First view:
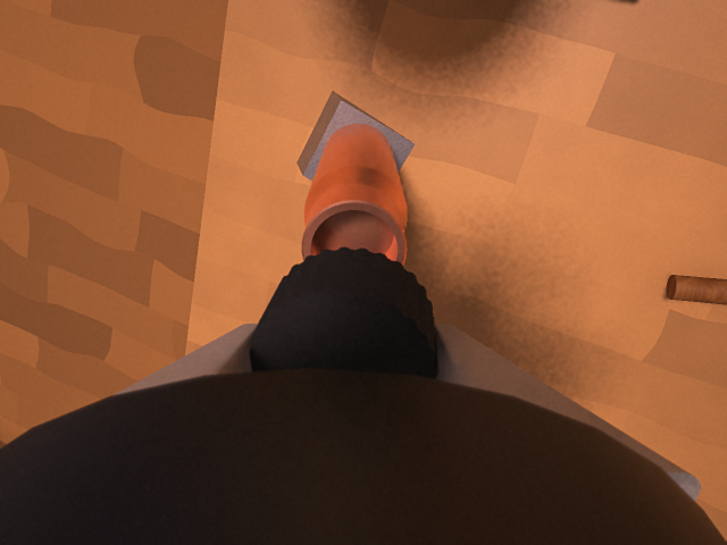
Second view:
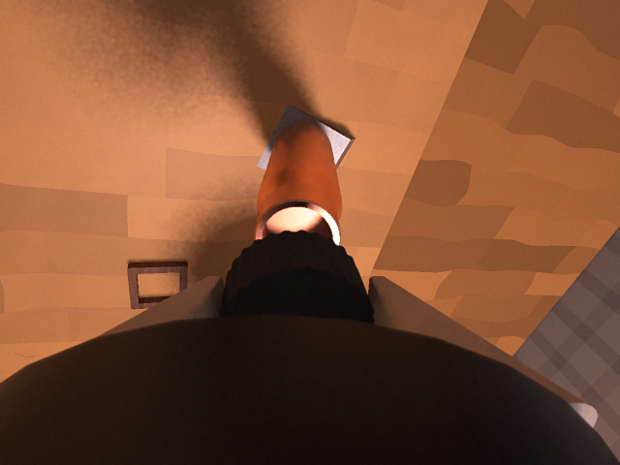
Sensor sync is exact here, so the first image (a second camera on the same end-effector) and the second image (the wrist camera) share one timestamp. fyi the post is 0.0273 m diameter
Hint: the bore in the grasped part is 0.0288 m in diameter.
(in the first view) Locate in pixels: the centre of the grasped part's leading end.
(352, 320)
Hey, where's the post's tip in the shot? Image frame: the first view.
(354, 251)
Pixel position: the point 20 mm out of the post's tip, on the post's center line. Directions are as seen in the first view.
(352, 289)
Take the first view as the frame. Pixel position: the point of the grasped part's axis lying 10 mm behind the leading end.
(345, 351)
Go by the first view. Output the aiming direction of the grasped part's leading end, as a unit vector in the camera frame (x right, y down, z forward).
[0.10, -0.47, 0.88]
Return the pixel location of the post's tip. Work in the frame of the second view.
(297, 240)
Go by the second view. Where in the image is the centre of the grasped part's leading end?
(293, 290)
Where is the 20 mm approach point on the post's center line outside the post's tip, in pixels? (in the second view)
(295, 275)
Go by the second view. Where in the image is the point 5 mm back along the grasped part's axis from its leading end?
(294, 302)
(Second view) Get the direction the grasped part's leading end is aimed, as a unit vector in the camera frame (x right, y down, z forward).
[-0.10, -0.45, 0.89]
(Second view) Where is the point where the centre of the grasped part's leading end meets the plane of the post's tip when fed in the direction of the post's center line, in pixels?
(297, 234)
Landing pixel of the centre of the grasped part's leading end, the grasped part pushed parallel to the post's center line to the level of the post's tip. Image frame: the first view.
(354, 258)
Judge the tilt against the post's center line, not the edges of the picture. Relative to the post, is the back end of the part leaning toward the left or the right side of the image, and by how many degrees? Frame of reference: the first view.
Toward the left side, 6 degrees
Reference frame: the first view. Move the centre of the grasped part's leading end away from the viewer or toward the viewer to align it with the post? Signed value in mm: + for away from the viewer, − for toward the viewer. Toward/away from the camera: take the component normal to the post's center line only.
-2.0
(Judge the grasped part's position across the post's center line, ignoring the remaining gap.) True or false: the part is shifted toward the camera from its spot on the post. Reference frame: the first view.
False
